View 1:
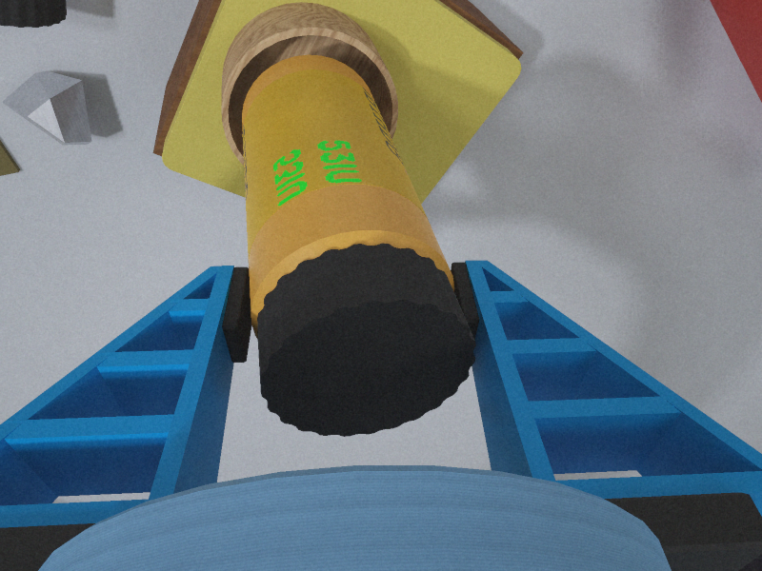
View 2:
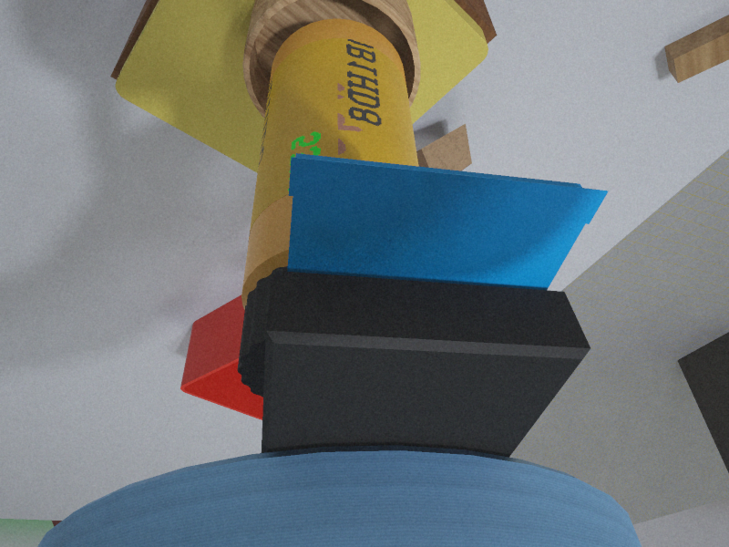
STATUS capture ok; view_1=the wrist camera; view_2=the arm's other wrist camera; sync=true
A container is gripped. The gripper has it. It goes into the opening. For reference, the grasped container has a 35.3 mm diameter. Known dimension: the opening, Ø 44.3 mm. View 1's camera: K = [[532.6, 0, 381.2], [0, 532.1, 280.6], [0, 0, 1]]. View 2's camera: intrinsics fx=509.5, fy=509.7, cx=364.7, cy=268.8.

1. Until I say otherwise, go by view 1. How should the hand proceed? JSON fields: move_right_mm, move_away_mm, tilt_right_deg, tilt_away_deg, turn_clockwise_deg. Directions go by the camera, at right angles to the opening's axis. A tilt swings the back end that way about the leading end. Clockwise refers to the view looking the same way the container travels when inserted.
{"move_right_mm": 0.7, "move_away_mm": 1.5, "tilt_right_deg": 0, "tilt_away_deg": 0, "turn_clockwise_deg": 0}
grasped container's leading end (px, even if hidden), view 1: [310, 119]
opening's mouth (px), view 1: [313, 120]
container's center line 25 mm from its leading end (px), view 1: [321, 169]
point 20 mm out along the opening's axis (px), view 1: [322, 158]
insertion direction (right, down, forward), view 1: [-0.20, -0.68, 0.70]
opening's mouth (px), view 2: [332, 79]
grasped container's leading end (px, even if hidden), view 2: [338, 80]
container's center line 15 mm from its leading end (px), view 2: [338, 115]
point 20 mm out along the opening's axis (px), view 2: [332, 125]
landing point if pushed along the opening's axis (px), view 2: [338, 76]
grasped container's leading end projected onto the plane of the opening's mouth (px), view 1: [309, 115]
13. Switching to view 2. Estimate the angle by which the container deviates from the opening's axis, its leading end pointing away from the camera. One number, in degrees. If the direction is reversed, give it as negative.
0
